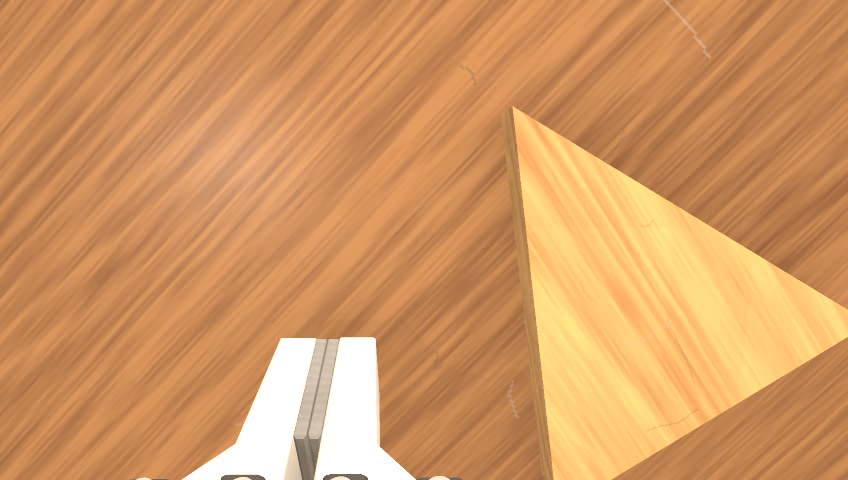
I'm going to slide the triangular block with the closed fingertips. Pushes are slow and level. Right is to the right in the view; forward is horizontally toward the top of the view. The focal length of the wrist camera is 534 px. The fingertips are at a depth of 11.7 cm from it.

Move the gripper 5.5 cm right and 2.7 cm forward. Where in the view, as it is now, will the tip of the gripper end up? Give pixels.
(587, 247)

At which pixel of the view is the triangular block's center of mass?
(633, 311)

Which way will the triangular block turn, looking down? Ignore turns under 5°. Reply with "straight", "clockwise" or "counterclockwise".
clockwise

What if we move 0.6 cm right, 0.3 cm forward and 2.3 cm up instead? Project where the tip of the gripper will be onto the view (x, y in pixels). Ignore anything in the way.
(343, 398)

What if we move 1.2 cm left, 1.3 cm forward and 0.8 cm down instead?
(282, 300)

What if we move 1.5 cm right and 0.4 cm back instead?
(402, 383)

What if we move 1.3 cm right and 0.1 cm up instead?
(392, 369)
